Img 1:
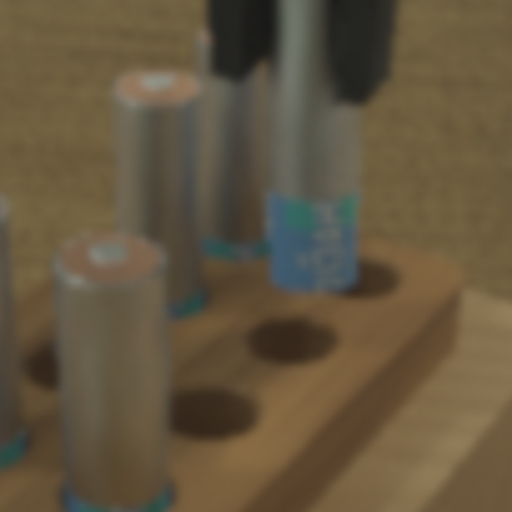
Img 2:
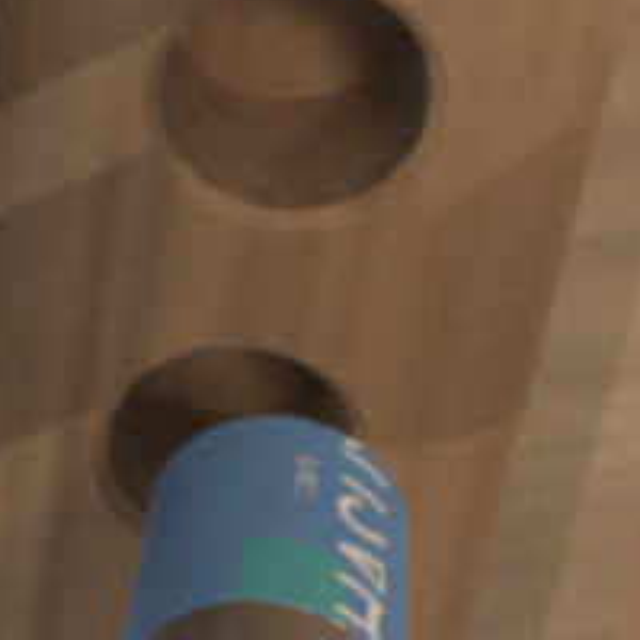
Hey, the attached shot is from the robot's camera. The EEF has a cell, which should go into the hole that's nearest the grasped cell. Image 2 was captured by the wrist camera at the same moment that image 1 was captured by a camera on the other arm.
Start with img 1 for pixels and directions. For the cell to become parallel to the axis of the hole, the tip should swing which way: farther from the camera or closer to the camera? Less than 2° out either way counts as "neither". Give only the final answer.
Farther
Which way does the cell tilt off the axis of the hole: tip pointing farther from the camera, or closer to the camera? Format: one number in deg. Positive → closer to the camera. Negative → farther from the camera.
9
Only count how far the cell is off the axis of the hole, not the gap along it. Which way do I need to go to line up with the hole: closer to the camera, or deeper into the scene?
Closer to the camera.
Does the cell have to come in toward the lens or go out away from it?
in
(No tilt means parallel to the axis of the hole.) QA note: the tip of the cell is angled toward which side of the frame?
Right
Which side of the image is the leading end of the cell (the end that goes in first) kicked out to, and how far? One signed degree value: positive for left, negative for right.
-3°
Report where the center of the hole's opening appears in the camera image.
(289,337)
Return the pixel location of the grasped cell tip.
(314,278)
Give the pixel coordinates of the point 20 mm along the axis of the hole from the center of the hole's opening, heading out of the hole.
(292,254)
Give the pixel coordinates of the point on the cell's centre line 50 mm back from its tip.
(312,39)
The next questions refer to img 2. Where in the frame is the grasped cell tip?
(278,525)
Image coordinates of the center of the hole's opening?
(231,457)
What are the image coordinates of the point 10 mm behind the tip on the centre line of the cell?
(268,619)
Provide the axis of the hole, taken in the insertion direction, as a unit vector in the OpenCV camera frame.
[0.00, -0.42, 0.91]
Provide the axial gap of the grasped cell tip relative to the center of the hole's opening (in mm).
12.6 mm
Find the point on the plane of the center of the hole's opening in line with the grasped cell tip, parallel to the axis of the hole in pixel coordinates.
(272,406)
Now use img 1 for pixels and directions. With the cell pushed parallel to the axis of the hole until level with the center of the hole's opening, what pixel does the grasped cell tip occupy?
(311,329)
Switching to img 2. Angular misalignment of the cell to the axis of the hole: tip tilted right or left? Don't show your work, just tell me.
Right
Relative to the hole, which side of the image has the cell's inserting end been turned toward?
Right
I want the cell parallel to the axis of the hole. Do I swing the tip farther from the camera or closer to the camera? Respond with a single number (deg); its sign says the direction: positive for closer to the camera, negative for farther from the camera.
7
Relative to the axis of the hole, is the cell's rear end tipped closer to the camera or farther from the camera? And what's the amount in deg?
Closer, 7°
